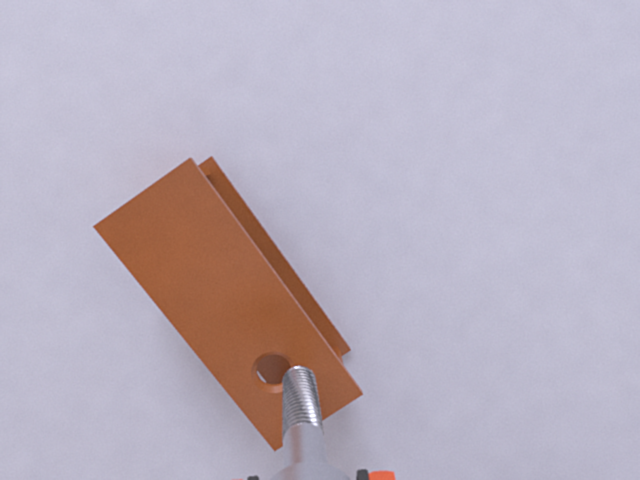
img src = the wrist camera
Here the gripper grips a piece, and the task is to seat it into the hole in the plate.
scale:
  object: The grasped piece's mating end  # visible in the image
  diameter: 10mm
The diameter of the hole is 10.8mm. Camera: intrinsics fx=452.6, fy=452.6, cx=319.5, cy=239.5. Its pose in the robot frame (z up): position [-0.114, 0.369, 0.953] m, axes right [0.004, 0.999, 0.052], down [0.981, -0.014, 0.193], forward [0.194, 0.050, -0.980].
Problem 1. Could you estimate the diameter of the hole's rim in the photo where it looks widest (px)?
35 px
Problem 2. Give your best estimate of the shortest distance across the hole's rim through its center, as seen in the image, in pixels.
32 px
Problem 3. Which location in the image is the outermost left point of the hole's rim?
[256, 372]
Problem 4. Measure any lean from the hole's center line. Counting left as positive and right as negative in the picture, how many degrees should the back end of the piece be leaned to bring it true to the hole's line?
2°
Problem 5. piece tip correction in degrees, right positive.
2
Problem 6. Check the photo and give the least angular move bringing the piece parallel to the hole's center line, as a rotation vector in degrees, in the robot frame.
[2, -1, 0]
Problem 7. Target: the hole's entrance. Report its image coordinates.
[273, 372]
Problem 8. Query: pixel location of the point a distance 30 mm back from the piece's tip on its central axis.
[304, 449]
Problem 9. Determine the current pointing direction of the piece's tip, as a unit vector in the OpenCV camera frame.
[-0.08, -0.21, 0.97]
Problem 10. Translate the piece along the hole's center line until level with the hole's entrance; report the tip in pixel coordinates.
[298, 368]
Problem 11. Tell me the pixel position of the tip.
[299, 380]
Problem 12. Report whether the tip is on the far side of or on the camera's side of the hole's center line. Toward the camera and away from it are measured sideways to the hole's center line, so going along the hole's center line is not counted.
camera's side
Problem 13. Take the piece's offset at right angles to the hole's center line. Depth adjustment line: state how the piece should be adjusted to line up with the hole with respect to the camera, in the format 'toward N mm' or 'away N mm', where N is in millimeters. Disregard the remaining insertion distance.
away 1.7 mm
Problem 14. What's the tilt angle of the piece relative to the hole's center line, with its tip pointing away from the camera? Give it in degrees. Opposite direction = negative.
-1
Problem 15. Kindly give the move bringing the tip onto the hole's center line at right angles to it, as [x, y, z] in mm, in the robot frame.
[1.2, -7.8, 0.0]
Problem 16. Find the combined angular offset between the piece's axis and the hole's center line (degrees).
2°
